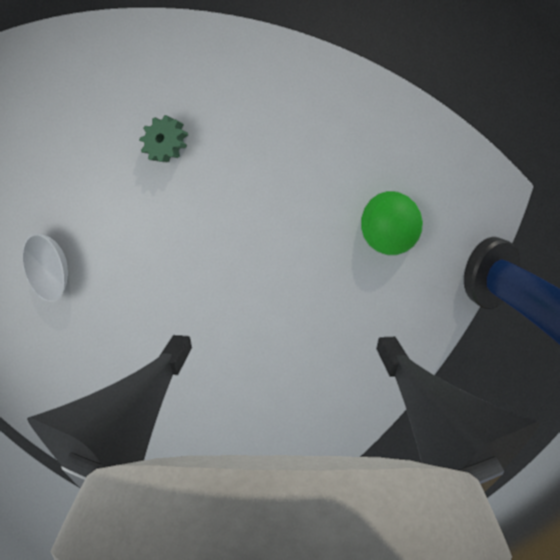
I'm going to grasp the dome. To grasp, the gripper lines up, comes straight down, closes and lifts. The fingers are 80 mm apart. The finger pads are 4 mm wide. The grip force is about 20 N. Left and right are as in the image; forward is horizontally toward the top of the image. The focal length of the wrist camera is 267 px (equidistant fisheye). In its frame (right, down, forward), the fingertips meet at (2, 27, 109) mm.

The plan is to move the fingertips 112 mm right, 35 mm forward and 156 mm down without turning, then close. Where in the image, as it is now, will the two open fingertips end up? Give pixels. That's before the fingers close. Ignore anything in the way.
(360, 217) and (432, 222)

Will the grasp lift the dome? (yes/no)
yes

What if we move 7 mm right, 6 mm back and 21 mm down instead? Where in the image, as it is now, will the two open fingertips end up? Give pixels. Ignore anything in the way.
(218, 329) and (375, 329)

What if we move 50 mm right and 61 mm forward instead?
(315, 193) and (494, 212)
